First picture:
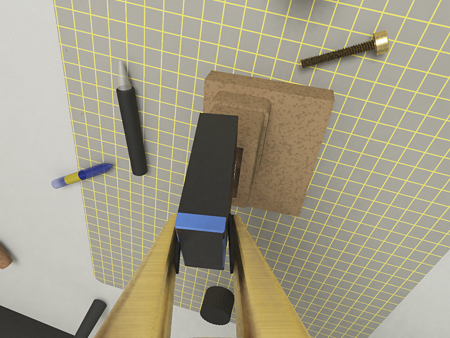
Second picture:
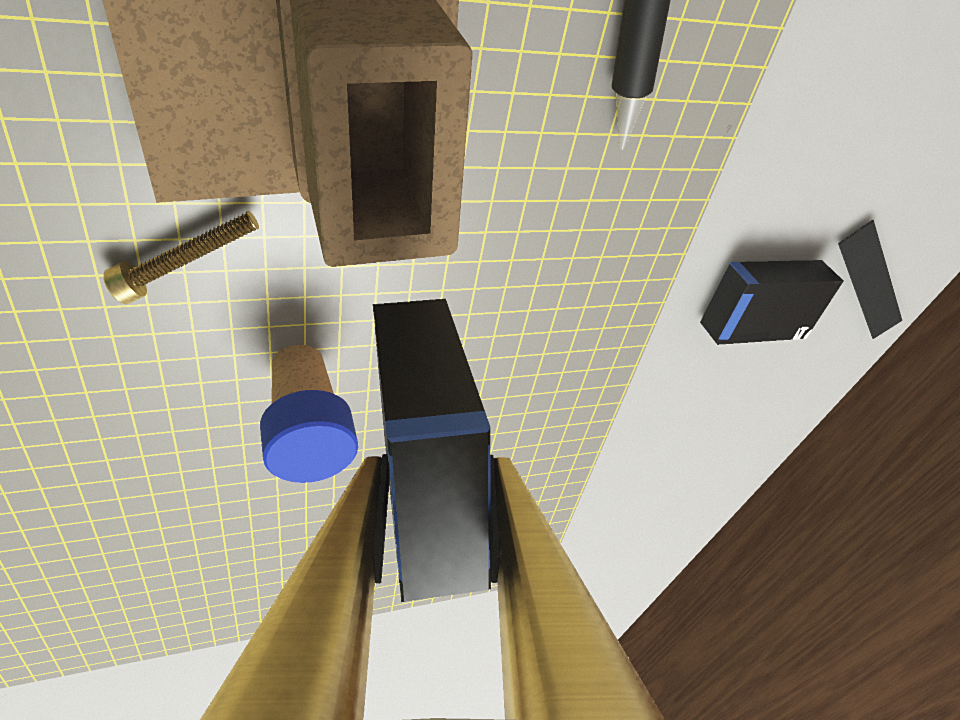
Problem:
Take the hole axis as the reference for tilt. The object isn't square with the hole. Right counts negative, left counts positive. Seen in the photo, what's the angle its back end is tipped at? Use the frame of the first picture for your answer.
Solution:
-11°
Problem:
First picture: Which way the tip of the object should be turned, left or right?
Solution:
It should be turned to the right.
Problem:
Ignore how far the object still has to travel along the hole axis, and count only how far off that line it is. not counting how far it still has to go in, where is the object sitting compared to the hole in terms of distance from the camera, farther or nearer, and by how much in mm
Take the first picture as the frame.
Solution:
nearer, 33.2 mm
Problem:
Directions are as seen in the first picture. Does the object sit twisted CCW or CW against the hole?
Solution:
It sits twisted 2° CCW.
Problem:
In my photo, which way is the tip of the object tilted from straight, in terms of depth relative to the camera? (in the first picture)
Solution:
Toward the camera
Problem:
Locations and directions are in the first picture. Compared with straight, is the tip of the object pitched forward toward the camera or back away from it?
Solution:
The tip is pitched forward toward the camera.
